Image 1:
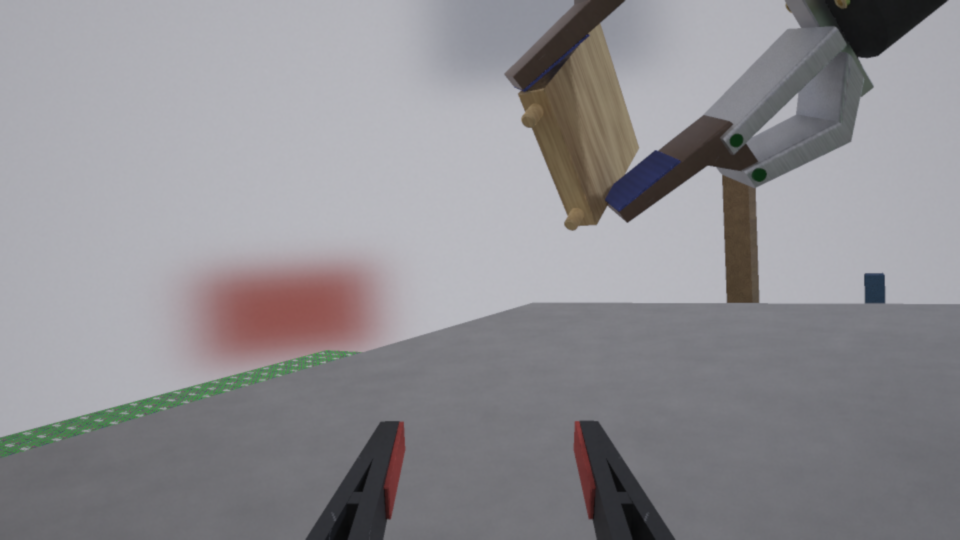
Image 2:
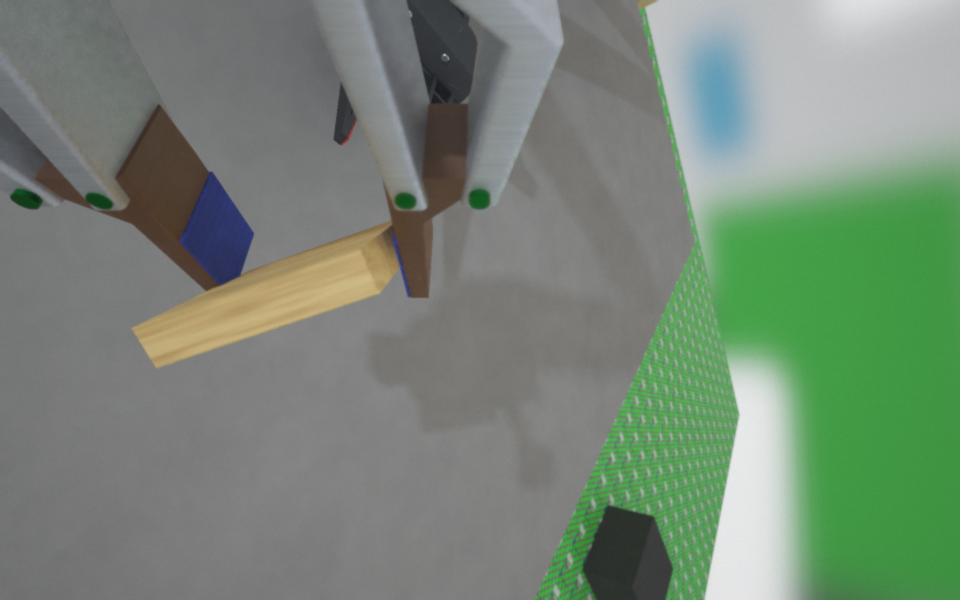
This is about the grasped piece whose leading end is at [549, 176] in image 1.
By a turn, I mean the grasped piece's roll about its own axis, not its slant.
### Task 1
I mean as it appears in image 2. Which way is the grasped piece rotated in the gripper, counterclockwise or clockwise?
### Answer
Counterclockwise
